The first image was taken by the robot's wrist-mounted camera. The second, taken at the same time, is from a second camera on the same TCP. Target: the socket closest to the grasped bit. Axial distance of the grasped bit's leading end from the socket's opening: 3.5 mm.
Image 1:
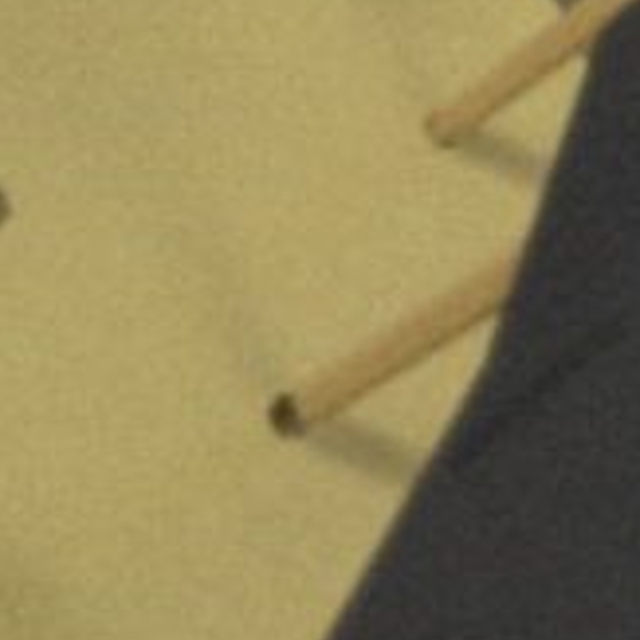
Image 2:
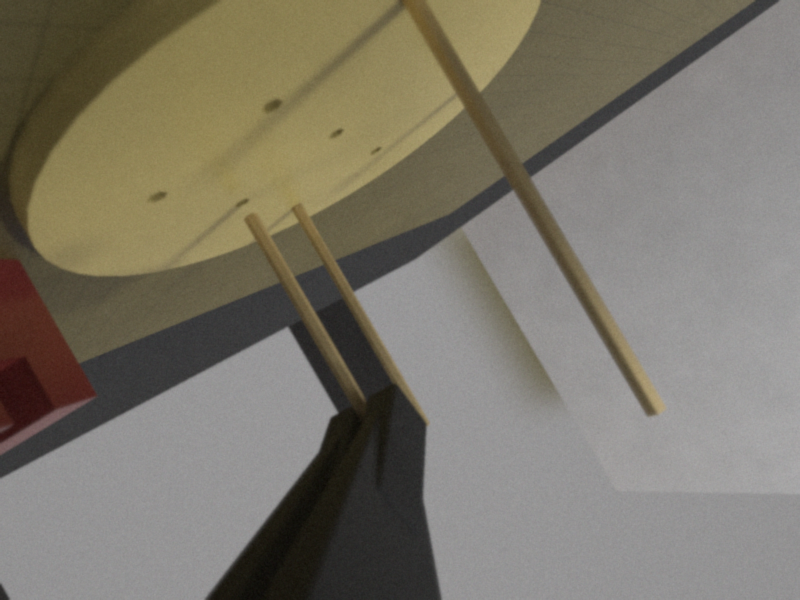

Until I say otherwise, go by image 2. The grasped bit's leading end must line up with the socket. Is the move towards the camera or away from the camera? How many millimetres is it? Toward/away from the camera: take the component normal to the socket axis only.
away, 0.2 mm
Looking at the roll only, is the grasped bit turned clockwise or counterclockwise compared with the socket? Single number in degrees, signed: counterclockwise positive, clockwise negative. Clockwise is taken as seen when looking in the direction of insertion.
-2
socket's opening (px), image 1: (290, 416)
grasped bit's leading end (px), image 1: (311, 402)
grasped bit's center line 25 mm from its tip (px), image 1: (488, 289)
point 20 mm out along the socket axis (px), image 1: (426, 330)
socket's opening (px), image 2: (242, 202)
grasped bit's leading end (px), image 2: (250, 215)
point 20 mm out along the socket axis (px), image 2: (286, 278)
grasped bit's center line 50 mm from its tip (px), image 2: (360, 405)
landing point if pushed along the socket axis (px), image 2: (242, 202)
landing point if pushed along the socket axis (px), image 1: (288, 417)
